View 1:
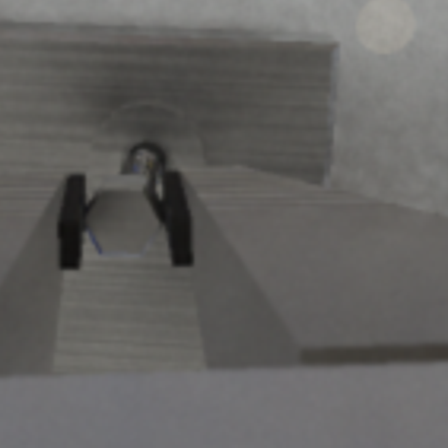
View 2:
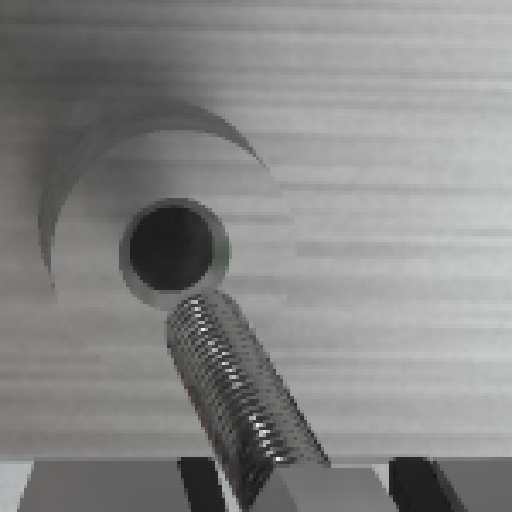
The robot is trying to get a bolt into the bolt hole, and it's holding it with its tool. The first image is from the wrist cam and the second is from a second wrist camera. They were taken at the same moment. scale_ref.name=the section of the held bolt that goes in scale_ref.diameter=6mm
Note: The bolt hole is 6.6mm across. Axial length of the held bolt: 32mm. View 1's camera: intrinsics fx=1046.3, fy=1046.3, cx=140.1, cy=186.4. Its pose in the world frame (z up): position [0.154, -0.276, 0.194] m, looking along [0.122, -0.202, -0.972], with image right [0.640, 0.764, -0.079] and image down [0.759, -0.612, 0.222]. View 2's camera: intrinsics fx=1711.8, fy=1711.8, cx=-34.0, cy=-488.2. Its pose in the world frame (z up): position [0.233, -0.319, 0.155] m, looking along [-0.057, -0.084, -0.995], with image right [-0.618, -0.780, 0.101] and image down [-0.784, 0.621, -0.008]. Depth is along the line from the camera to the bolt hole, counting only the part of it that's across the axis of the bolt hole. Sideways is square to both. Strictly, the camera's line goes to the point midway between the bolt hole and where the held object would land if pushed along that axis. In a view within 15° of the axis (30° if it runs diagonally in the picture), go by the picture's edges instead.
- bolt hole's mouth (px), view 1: (146, 162)
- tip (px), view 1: (142, 168)
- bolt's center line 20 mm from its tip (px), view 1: (130, 199)
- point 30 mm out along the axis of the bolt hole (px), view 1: (130, 207)
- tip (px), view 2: (204, 329)
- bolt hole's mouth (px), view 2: (174, 254)
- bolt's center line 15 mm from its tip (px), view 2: (263, 444)
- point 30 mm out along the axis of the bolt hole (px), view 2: (289, 472)
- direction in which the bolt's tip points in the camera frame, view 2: [-0.10, 0.01, 0.99]
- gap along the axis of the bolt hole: 9.9 mm
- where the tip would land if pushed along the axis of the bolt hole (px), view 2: (173, 268)
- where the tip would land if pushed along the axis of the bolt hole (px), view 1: (146, 156)

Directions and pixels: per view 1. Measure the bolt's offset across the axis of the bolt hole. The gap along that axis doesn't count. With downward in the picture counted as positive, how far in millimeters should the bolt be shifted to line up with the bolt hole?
+1.0 mm

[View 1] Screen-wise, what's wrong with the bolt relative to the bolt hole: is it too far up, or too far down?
It's too far up on the screen.
